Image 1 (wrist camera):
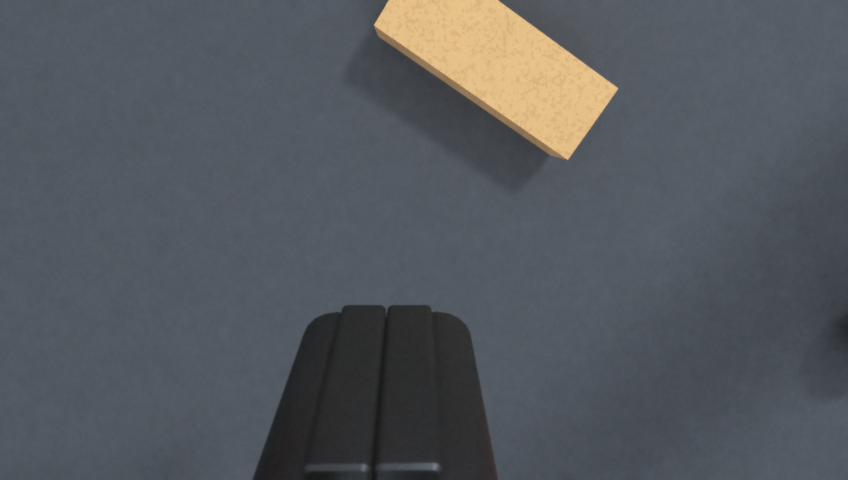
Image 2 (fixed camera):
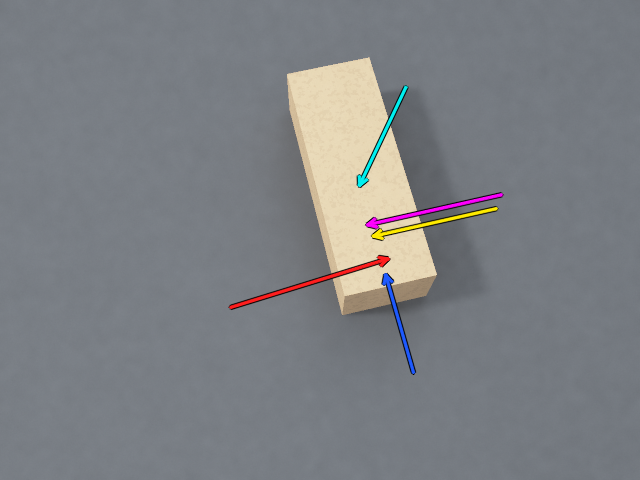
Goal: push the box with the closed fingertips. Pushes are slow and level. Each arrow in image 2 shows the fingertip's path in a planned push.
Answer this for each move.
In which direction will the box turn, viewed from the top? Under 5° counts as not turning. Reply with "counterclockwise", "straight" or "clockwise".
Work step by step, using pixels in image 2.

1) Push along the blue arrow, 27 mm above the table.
Center of mass: (355, 184)
Path: (413, 372) to (385, 275)
The line of the push goes through the center of mass.
That leaves almost no lever to turn it.
Answer: straight
